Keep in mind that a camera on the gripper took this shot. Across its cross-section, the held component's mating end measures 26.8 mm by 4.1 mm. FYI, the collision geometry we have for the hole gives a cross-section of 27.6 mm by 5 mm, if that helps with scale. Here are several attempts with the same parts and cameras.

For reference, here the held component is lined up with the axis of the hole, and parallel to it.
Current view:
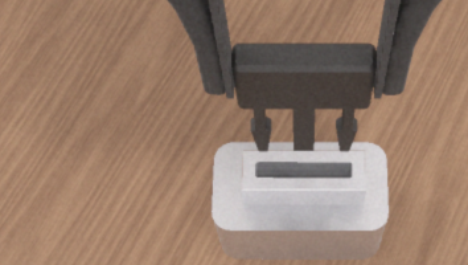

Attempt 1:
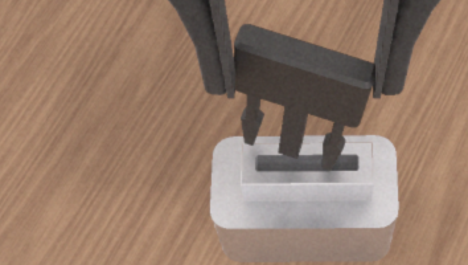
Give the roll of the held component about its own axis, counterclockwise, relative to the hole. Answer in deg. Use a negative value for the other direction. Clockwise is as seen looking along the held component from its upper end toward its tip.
-17
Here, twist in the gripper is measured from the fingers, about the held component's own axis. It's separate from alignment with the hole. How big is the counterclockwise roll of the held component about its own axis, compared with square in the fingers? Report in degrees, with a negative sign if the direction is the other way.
-16
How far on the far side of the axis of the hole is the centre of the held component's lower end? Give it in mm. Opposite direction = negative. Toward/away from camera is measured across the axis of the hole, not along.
2.3
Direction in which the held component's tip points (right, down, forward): [-0.10, 0.36, 0.93]

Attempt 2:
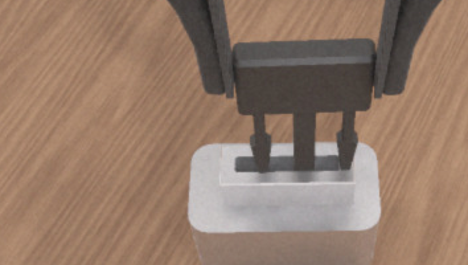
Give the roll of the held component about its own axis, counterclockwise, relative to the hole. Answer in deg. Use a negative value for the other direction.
2
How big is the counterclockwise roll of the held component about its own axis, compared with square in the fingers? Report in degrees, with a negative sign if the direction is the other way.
3
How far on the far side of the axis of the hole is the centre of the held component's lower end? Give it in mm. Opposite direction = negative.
-0.7
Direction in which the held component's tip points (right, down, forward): [0.00, 0.48, 0.88]

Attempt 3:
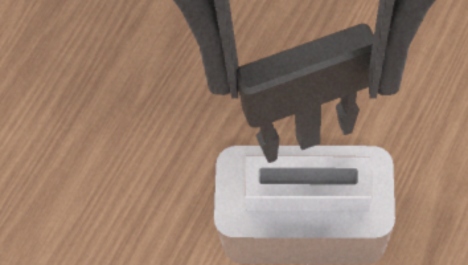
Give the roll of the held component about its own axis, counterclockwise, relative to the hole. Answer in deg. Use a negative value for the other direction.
22
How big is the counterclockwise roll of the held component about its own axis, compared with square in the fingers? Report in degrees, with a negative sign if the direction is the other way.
22
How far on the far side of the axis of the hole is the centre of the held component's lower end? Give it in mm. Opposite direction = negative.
5.1
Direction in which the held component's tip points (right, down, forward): [0.01, 0.28, 0.96]

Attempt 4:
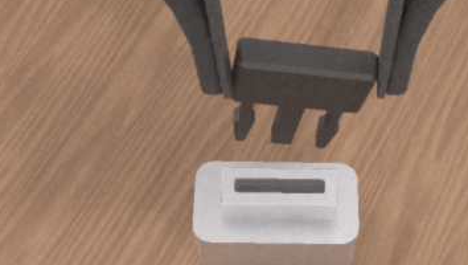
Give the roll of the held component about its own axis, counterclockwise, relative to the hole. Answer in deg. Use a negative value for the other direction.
0
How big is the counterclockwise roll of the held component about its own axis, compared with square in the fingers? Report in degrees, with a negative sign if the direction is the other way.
-1
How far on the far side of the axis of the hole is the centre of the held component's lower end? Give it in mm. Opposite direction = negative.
-2.1
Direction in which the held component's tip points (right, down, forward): [-0.18, 0.25, 0.95]

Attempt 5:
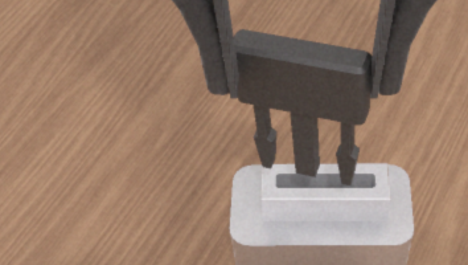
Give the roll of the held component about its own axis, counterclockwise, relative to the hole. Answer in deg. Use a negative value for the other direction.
-17
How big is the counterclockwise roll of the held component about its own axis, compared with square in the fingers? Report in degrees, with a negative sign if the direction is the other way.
-17
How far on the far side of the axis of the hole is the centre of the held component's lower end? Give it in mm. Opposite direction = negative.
-5.0
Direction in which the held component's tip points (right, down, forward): [0.05, 0.53, 0.85]

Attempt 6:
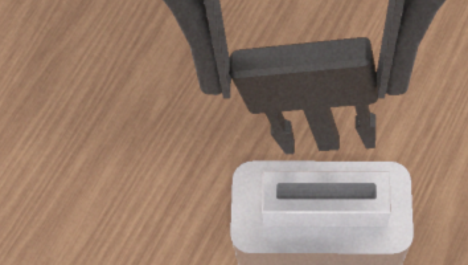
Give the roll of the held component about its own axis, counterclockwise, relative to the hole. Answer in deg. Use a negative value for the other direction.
-1
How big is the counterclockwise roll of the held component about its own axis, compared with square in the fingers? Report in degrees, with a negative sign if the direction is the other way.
-1
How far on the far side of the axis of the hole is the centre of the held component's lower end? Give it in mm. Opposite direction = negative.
8.3
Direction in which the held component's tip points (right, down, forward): [0.20, 0.31, 0.93]

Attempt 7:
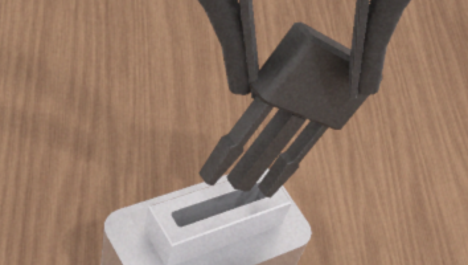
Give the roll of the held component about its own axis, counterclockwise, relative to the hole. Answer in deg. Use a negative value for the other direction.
-3
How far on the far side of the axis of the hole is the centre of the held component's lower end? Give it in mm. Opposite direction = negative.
-1.8
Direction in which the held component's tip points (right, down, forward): [-0.61, 0.69, 0.39]
